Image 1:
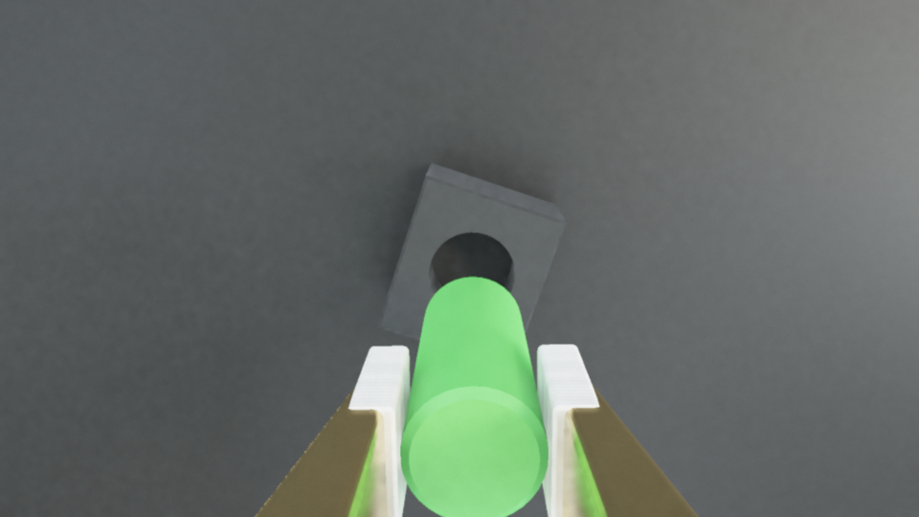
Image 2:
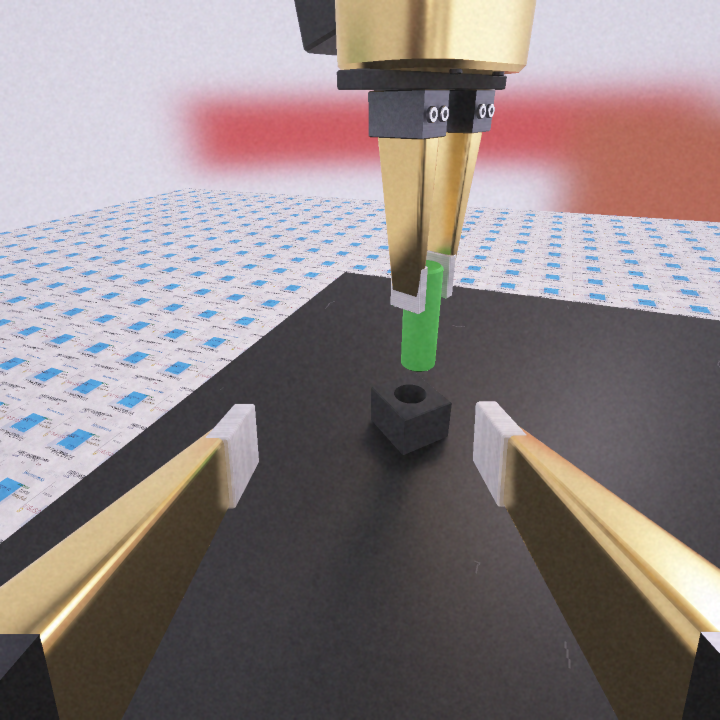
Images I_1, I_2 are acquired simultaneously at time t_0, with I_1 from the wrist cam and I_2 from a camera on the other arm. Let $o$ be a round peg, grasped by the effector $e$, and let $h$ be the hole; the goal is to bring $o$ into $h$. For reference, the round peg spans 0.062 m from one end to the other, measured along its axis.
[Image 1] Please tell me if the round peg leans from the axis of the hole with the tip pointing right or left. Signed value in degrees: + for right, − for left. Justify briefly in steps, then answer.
Tip at (472, 322)
50 mm back along its center line: (473, 423)
If it were straight, that would be at (473, 423)
The difference has a component of 0.3 px right
At about 6.64 px/mm, that's 0.3 / 6.64 = 0.0 mm
Its back end leans asin(0.0 / 50) = 0° that way
=> 0
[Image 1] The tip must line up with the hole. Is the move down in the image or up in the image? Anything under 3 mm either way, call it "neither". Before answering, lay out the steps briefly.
Tip at (472, 322), hole at (472, 274)
Gap along the axis ≈ 24.4 mm
Pushed straight in, it lands at (472, 291)
Its miss has a component of 16.9 px down in the image
Scale that way ≈ 3.98 px/mm
Offset = 16.9 / 3.98 = 4.2 mm
=> Up
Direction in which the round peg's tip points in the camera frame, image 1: [0.01, -0.24, 0.97]
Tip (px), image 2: (417, 363)
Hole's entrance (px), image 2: (410, 393)
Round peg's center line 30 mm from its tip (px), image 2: (420, 319)
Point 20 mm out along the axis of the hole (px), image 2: (411, 367)
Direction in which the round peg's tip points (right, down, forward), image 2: [0.02, 0.85, 0.52]
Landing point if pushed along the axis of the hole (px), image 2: (415, 396)
